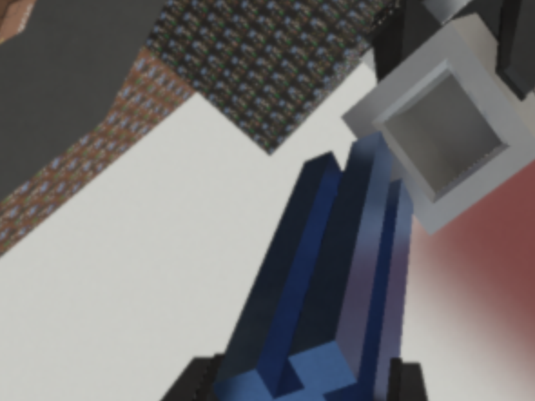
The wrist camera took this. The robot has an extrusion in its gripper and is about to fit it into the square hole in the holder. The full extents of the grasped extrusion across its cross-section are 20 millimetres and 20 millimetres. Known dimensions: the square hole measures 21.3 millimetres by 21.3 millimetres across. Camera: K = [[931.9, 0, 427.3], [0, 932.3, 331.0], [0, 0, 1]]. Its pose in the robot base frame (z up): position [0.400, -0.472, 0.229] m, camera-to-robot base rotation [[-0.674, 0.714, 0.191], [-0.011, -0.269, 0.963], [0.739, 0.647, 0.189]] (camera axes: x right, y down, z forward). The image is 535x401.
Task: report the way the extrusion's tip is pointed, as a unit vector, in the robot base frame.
[-0.19, 0.97, -0.13]
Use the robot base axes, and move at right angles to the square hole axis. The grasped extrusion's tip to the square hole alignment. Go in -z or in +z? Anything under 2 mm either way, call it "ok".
+z
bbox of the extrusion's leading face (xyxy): [304, 130, 413, 233]
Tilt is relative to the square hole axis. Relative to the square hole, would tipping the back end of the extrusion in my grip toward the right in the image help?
No
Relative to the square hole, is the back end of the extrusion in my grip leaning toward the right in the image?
Yes
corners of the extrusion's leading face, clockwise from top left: [304, 161], [380, 130], [413, 204], [339, 233]
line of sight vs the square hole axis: 22°
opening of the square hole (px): [439, 133]
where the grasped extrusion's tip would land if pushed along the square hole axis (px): [367, 178]
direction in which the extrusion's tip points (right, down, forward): [0.02, -0.48, 0.88]
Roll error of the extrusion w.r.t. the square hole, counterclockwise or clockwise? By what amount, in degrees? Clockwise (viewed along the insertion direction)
clockwise, 18°
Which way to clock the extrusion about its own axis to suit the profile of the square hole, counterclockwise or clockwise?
counterclockwise
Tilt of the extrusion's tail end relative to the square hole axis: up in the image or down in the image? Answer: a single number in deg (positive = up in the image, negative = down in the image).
-5
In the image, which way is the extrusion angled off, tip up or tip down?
Tip up
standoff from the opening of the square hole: 5 mm
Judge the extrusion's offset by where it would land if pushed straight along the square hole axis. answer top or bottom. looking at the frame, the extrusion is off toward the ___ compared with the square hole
bottom
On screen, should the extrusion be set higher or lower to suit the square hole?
higher
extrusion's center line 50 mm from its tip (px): [338, 271]
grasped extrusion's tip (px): [359, 183]
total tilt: 19°
